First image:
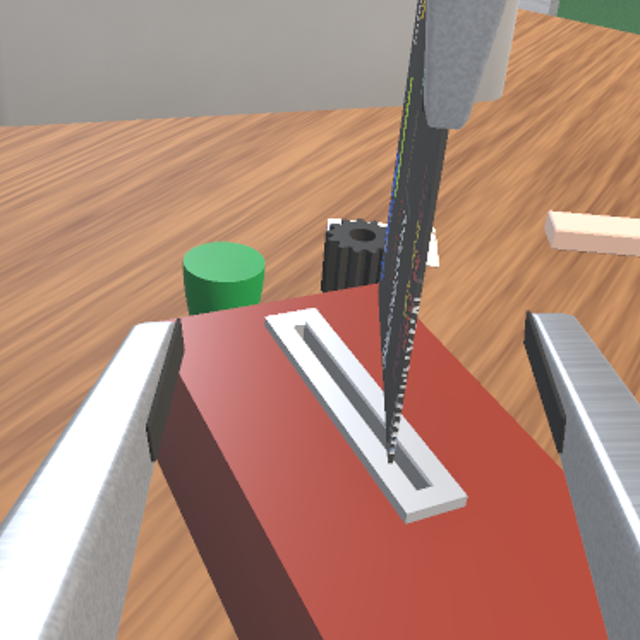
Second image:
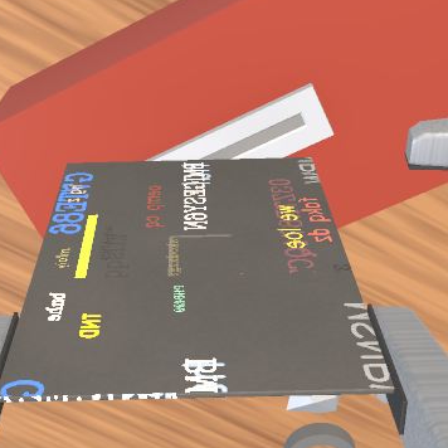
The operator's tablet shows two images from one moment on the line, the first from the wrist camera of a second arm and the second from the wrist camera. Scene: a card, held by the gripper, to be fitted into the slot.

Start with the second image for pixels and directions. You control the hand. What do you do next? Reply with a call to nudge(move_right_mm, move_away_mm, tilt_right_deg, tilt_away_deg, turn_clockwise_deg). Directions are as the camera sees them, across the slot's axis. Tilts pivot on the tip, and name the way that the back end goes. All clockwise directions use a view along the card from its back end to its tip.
nudge(0.8, 5.2, -3, 1, -26)
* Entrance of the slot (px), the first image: (354, 396)
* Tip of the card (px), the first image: (384, 367)
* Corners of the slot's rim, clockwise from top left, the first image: (293, 324), (304, 322), (430, 484), (417, 488)
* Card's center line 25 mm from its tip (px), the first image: (400, 260)
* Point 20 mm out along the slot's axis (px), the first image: (364, 312)
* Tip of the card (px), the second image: (189, 161)
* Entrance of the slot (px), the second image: (191, 171)
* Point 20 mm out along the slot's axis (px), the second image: (188, 207)
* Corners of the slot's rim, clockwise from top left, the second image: (84, 213), (300, 114), (305, 125), (90, 223)
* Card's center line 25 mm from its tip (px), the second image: (190, 208)
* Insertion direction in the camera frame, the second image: [0.04, -0.49, 0.87]
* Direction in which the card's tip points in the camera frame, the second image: [0.00, -0.49, 0.87]
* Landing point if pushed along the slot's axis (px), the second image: (190, 149)
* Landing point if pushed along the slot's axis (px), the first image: (380, 397)
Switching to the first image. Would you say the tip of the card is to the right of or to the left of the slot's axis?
Right
